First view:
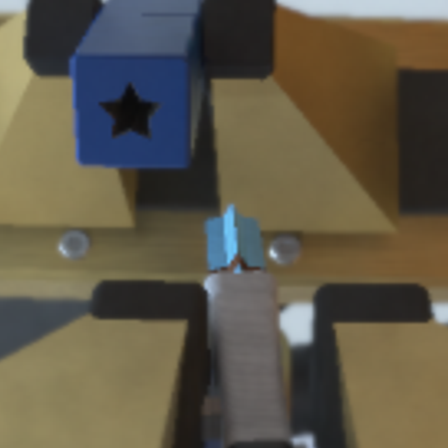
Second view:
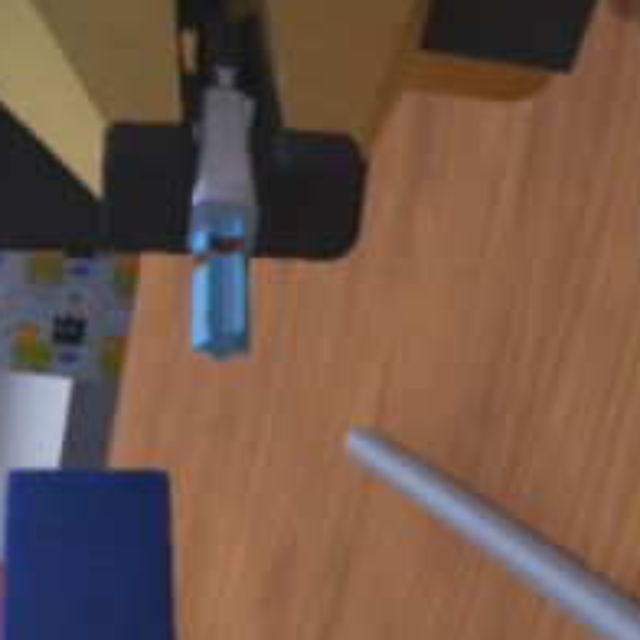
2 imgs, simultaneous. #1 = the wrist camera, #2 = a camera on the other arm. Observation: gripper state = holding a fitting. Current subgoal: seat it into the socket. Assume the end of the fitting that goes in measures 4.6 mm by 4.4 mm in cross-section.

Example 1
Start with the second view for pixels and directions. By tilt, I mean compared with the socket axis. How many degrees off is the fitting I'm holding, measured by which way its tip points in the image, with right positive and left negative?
-4.8°
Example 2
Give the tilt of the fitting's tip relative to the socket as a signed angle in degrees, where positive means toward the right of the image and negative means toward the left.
-4.8°
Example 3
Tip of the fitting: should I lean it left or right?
Right.
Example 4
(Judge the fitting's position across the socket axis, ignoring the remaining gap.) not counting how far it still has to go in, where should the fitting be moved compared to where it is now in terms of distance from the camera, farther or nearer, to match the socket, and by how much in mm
farther, 5 mm
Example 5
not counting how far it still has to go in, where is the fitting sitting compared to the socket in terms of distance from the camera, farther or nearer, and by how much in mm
nearer, 5 mm
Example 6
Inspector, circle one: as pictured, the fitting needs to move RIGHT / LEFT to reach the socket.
Left
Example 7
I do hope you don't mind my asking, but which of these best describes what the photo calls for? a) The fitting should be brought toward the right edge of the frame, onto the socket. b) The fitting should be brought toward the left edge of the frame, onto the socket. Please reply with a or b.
b
